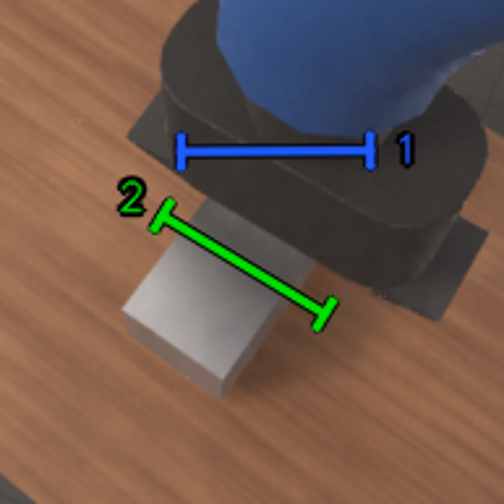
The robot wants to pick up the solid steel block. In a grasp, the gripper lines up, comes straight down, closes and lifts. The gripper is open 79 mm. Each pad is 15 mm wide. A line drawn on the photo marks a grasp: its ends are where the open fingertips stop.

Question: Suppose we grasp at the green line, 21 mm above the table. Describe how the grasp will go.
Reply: It's held firmly, and lifts cleanly.
